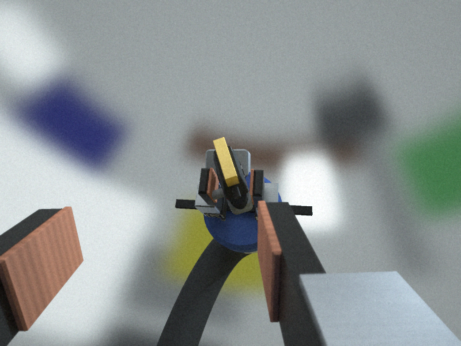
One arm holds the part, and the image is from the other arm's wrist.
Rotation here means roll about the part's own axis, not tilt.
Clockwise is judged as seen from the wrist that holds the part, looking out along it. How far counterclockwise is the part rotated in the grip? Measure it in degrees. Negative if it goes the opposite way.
-22.0
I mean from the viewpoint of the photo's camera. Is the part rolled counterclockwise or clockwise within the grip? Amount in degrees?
22.0° counterclockwise
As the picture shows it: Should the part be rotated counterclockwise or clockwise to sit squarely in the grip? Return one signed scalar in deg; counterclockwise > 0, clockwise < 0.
-22.0
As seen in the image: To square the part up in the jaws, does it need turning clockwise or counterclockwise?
clockwise
